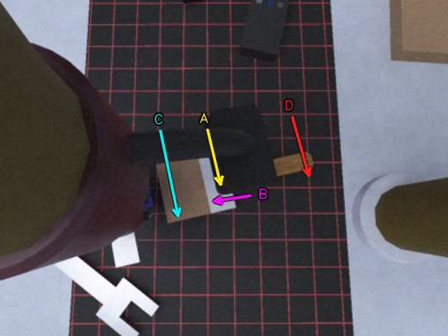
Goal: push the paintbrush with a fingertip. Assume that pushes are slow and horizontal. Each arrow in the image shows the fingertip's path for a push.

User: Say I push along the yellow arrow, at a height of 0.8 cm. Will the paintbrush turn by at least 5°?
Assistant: No.
